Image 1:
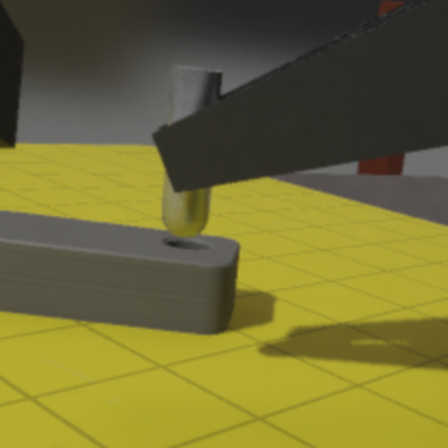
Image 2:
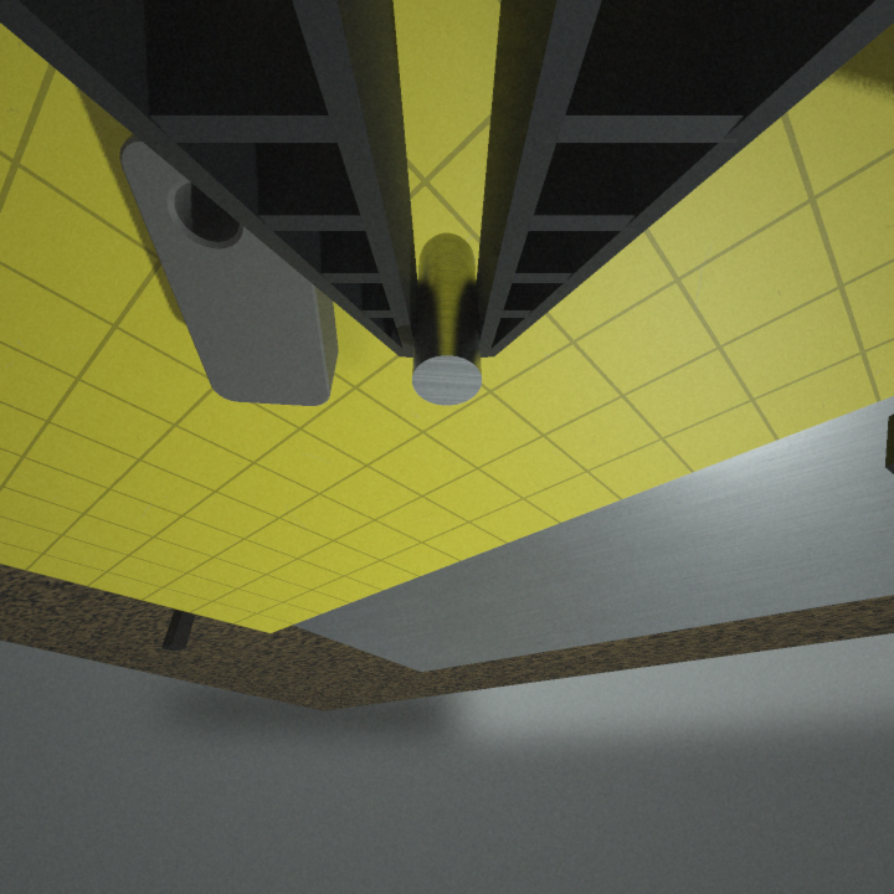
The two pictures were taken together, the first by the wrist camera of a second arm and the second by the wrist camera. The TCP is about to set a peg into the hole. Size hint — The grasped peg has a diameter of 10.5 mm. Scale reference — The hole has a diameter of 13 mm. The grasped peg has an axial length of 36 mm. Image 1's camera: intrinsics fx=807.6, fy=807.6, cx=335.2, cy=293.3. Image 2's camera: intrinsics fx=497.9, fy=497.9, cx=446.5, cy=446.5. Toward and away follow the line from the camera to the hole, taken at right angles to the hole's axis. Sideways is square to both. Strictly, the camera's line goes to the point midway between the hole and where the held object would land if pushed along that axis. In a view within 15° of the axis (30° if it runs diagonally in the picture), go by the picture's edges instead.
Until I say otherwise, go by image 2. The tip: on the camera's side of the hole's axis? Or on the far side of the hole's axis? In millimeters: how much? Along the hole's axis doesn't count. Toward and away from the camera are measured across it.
22.5 mm to the camera's side

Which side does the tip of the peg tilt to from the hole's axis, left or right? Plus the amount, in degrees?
0°
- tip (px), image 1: [183, 236]
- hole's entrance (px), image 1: [188, 243]
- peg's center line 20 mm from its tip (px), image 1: [191, 146]
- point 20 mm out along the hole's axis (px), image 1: [194, 173]
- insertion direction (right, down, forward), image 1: [-0.13, 0.95, 0.27]
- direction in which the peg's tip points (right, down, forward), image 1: [-0.13, 0.95, 0.27]
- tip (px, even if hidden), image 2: [446, 247]
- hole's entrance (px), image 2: [205, 216]
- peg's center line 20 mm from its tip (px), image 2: [446, 313]
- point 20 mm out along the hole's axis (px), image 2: [174, 270]
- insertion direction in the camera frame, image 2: [0.00, -0.80, 0.61]
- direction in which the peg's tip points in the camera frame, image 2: [0.00, -0.80, 0.61]
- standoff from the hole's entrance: 13.5 mm
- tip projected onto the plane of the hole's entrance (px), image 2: [446, 212]
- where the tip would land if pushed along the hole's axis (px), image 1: [178, 295]

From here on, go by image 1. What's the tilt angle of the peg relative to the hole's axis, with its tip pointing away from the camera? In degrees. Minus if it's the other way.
0

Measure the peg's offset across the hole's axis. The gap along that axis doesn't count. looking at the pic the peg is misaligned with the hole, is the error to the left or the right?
to the left

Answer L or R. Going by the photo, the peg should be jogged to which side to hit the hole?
R
